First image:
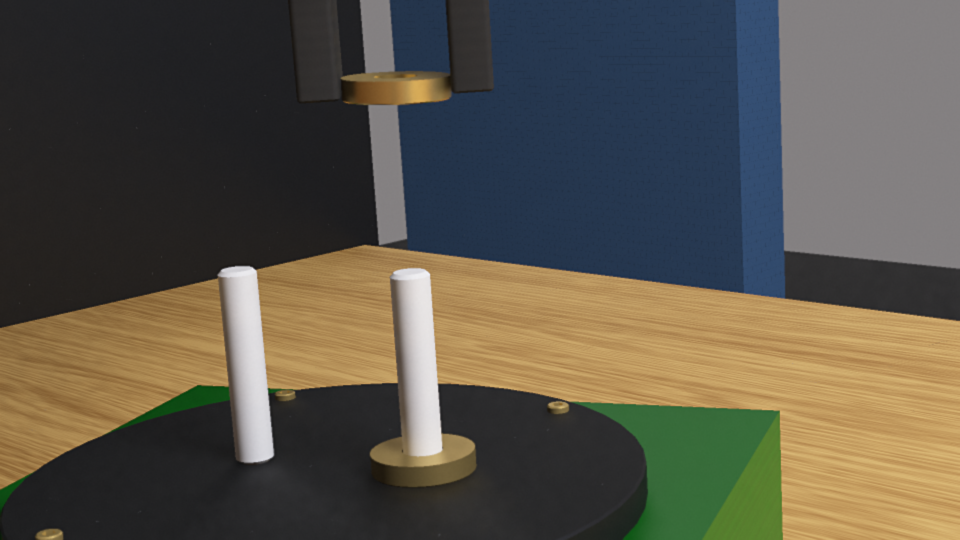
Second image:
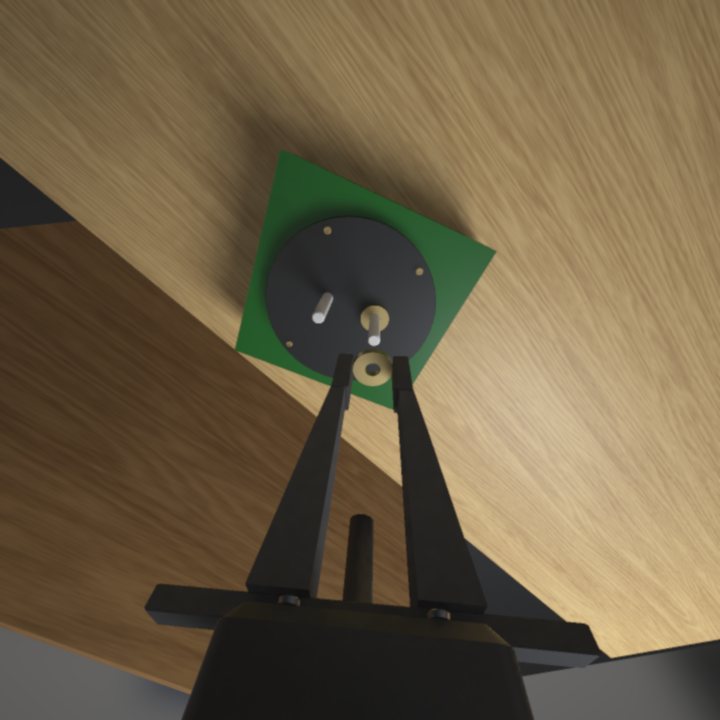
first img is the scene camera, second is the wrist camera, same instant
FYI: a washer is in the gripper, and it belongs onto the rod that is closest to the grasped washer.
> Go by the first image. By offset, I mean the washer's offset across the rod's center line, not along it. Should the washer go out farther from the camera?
No

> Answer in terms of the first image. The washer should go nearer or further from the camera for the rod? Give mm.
Nearer, 1.6 mm.

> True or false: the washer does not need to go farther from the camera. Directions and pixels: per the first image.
True

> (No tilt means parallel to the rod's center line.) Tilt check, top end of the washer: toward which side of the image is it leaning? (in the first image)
Right
